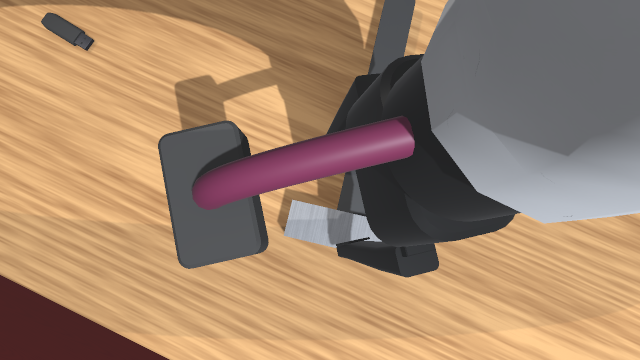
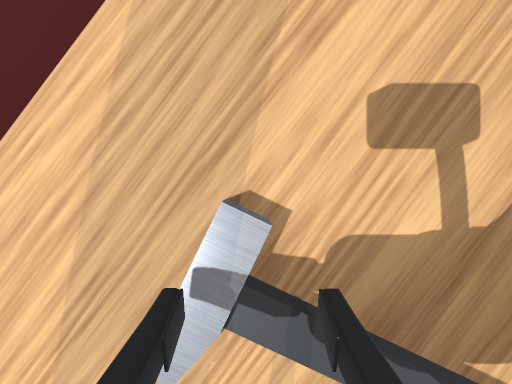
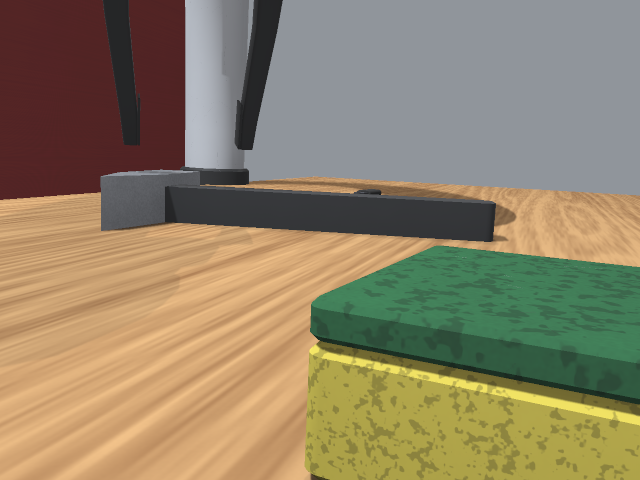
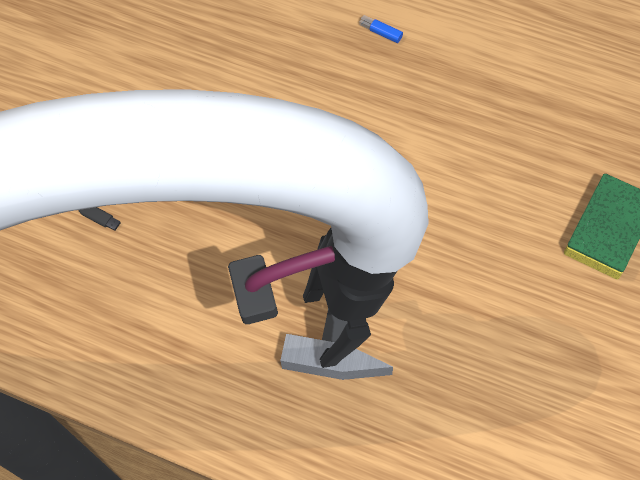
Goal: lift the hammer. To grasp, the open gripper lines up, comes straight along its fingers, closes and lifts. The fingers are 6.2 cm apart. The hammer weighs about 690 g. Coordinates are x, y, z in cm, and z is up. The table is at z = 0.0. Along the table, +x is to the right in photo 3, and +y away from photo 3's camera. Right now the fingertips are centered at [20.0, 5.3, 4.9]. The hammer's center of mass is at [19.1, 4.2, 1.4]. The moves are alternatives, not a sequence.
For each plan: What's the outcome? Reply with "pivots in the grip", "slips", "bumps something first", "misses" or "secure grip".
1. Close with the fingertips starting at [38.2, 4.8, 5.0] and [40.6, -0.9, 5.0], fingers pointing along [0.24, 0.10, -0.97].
misses
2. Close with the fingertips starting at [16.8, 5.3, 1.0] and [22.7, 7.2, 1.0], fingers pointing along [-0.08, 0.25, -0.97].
bumps something first
